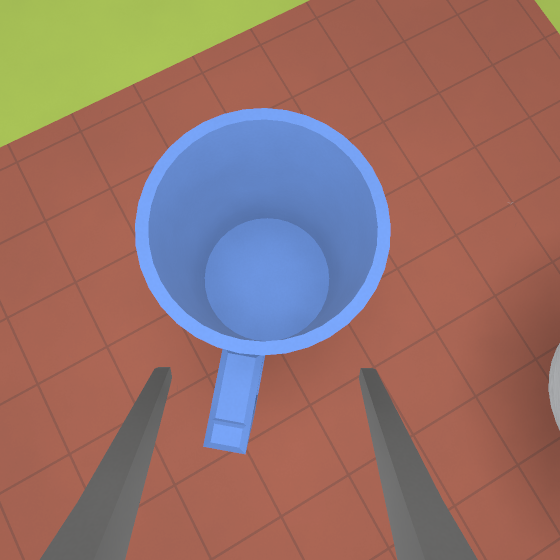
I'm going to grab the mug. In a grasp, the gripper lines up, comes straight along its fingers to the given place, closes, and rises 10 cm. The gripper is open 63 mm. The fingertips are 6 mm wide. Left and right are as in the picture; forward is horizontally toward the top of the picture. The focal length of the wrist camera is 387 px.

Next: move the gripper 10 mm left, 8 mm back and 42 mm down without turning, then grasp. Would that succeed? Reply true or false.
true
